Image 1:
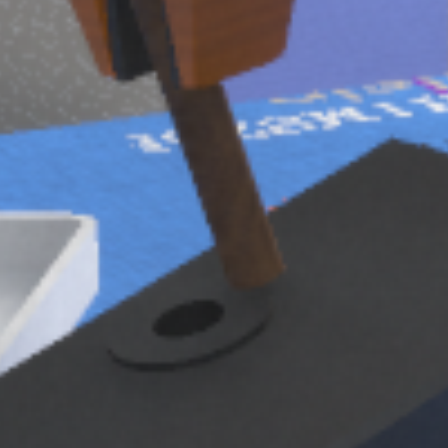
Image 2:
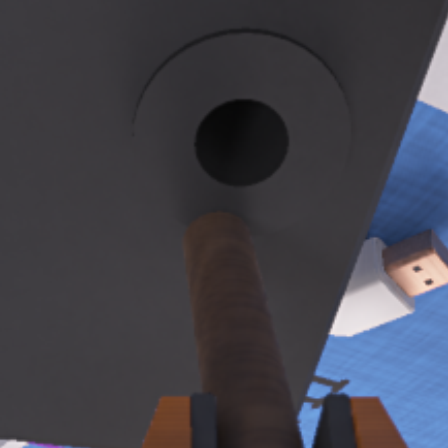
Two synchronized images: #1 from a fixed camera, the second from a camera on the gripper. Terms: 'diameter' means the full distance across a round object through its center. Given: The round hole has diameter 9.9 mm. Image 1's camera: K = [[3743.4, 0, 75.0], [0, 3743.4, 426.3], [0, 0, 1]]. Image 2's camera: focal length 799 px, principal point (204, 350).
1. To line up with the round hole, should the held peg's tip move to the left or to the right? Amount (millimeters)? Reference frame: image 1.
Left, 10.3 mm

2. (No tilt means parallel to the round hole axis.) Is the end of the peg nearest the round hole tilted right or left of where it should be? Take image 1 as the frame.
right

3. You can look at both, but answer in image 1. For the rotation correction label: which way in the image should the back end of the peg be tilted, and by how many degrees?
Right, 2°

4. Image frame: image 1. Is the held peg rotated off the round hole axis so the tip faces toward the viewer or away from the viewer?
Toward

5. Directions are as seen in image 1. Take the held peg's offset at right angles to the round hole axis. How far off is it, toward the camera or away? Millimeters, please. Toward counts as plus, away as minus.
-6.1 mm

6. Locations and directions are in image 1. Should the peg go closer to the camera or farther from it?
Closer
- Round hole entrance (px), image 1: (188, 319)
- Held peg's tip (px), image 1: (256, 275)
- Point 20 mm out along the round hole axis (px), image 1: (149, 187)
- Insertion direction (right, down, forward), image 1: [0.27, 0.85, 0.46]
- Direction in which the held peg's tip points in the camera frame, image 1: [0.32, 0.86, 0.41]
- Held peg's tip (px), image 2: (217, 242)
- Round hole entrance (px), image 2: (241, 144)
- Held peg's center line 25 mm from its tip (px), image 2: (246, 393)
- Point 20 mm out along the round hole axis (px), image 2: (255, 249)
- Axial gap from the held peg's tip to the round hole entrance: 0.4 mm
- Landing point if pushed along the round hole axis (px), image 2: (216, 240)
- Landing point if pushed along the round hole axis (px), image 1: (257, 277)

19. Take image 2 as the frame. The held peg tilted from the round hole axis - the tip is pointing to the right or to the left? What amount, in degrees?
Left, 4°

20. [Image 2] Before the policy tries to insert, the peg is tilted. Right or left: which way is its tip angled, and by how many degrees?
Left, 4 degrees
